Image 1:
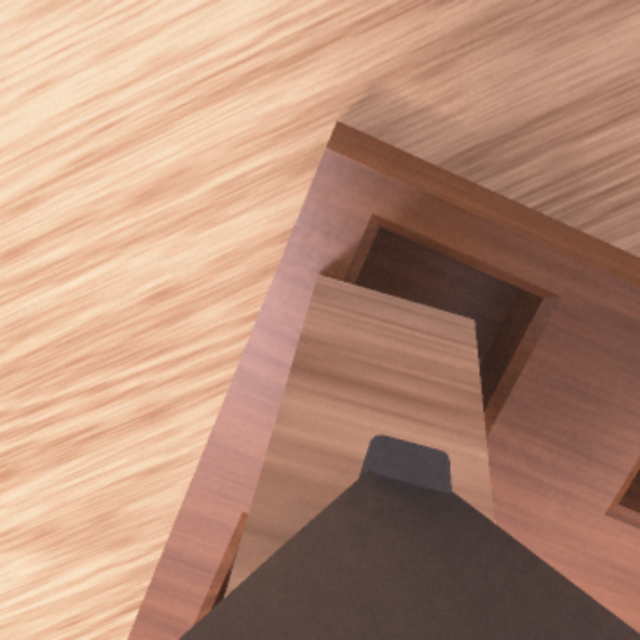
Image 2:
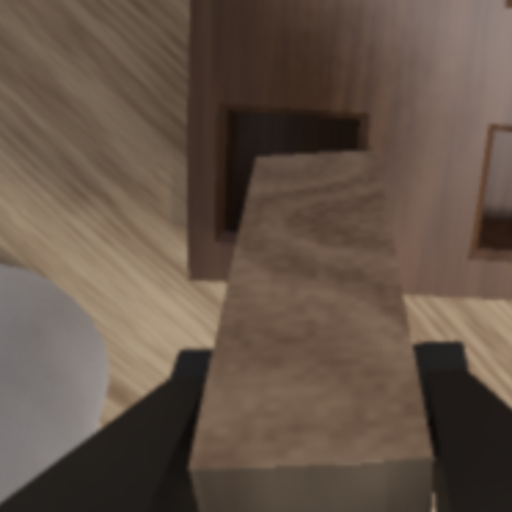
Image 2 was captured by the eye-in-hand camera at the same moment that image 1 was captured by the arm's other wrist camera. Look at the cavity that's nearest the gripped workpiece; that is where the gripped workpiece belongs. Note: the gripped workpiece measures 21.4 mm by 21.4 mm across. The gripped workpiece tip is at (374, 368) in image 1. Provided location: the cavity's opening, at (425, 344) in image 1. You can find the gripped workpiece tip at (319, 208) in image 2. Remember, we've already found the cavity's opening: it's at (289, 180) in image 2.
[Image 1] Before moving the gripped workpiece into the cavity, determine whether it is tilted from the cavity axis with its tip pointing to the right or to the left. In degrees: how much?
0°
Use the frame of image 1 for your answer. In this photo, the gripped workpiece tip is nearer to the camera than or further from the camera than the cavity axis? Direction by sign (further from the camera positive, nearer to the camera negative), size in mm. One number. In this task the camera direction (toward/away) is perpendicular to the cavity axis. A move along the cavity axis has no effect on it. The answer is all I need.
+3.6
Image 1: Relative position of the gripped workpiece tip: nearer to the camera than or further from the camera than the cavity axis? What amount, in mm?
3.6 mm further
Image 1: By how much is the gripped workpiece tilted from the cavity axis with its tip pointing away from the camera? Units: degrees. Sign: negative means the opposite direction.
-1
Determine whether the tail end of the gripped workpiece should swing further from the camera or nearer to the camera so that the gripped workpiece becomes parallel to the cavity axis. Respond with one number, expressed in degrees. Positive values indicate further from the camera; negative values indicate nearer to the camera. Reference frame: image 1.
-1
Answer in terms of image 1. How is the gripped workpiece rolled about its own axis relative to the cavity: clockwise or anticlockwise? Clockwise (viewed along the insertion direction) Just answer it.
Anticlockwise
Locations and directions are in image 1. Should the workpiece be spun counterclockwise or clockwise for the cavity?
Clockwise
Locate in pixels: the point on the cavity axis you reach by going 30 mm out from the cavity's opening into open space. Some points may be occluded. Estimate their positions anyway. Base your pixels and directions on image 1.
(426, 445)
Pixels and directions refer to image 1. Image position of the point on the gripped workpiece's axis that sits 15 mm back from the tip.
(368, 417)
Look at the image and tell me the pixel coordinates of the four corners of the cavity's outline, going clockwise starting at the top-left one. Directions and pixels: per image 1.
(379, 230), (544, 302), (467, 448), (310, 385)
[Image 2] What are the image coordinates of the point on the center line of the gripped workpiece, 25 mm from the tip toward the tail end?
(319, 272)
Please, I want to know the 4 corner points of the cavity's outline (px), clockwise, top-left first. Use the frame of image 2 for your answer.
(226, 113), (360, 122), (350, 243), (223, 235)
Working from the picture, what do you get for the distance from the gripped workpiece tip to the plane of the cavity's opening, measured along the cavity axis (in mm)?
0.4
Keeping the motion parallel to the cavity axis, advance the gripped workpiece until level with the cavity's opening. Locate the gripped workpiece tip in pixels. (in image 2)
(319, 207)
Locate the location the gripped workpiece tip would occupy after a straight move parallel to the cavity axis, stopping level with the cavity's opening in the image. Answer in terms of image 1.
(374, 367)
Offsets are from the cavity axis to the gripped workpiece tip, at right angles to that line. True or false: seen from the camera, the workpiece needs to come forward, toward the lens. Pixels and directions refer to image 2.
True
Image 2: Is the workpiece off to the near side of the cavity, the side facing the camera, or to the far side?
far
